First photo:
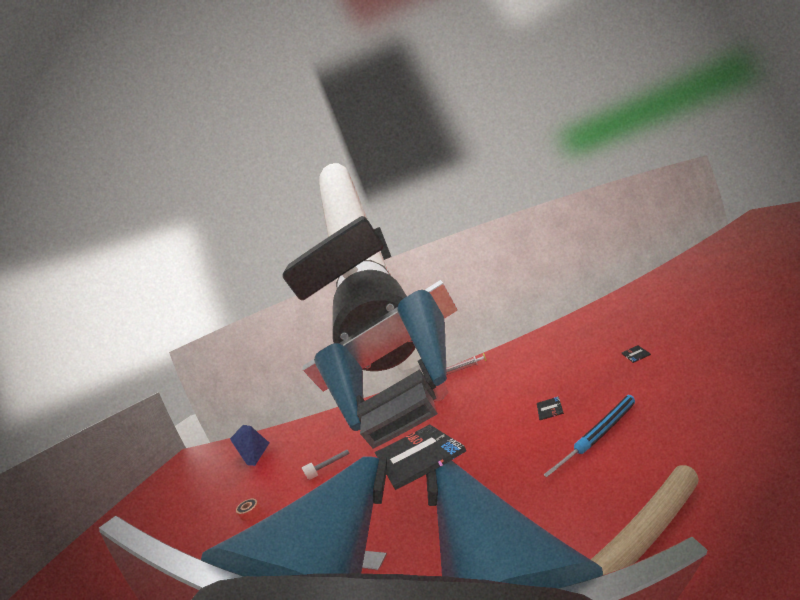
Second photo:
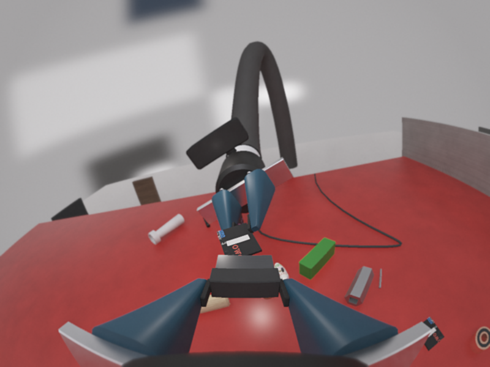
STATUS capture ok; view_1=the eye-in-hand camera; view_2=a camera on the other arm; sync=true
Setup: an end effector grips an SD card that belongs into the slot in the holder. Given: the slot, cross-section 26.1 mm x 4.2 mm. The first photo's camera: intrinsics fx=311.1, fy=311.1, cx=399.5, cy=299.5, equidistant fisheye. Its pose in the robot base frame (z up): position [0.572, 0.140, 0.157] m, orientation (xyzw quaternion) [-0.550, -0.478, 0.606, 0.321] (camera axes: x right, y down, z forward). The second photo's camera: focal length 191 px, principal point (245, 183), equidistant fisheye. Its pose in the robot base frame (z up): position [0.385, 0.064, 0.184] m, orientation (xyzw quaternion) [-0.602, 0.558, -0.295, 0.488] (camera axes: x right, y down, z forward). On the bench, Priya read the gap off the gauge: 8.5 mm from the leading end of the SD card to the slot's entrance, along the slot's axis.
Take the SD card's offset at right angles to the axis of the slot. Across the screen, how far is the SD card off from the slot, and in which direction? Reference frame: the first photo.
1.0 mm to the right
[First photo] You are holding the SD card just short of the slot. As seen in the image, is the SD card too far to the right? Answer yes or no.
Yes
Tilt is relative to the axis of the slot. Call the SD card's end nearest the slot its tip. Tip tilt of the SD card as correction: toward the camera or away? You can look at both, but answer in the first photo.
As correction, the tip should be tilted 18° toward the camera.
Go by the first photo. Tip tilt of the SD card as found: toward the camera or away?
As found, the tip is tilted 18° away from the camera.
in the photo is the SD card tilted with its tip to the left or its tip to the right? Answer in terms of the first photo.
left
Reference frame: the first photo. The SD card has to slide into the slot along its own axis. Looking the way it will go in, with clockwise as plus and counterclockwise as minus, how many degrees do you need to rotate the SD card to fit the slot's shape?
-10°
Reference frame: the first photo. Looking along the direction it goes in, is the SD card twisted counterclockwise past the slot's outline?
No.
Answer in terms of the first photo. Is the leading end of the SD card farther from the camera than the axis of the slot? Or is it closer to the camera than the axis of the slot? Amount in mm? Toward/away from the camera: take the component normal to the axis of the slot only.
Farther, 2.1 mm
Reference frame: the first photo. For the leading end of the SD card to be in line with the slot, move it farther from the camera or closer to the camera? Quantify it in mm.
Closer, 2.1 mm
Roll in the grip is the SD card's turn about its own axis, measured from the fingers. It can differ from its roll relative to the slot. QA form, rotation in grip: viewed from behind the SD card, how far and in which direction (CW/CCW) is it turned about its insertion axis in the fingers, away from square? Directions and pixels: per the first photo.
26° CCW
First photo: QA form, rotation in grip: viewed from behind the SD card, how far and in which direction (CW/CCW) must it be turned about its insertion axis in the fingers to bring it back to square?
26° CW
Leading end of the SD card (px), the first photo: (403, 440)
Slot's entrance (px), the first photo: (398, 424)
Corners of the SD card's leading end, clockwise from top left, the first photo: (374, 451), (429, 423), (431, 428), (376, 456)
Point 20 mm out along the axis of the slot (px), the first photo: (402, 454)
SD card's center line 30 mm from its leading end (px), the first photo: (428, 466)
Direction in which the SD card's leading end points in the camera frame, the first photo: [-0.24, 0.16, 0.96]
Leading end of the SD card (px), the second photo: (244, 256)
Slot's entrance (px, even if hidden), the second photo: (245, 261)
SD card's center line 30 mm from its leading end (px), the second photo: (232, 229)
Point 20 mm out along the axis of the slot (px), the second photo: (245, 244)
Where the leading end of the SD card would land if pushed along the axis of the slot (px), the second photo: (244, 264)
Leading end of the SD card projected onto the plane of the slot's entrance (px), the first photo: (401, 428)
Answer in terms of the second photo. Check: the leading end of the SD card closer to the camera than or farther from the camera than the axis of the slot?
Farther
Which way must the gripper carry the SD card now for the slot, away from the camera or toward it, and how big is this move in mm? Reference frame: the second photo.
Toward the camera, 2.4 mm.
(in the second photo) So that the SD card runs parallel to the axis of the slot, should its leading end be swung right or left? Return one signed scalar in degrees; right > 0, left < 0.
-18
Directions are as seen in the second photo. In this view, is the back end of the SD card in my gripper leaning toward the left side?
Yes
